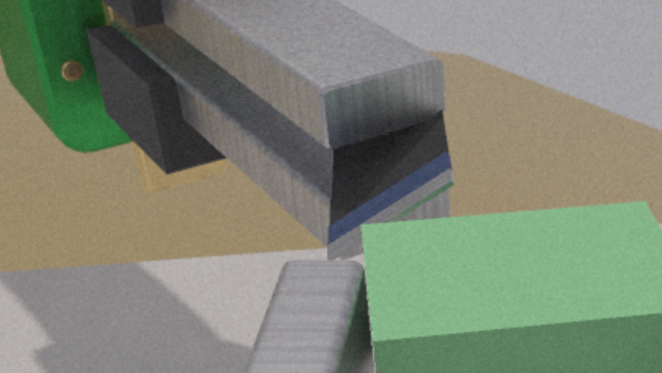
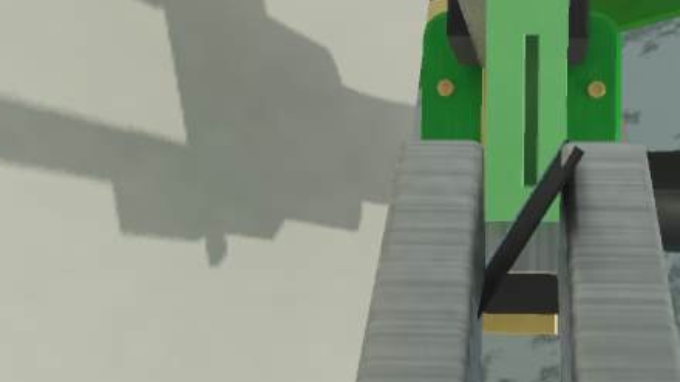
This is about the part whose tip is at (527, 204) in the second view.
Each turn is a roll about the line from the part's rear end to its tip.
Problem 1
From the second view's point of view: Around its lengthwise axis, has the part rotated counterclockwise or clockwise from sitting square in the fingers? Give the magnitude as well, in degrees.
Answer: 32° clockwise
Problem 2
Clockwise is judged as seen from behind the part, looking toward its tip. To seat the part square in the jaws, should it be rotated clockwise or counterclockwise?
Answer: counterclockwise
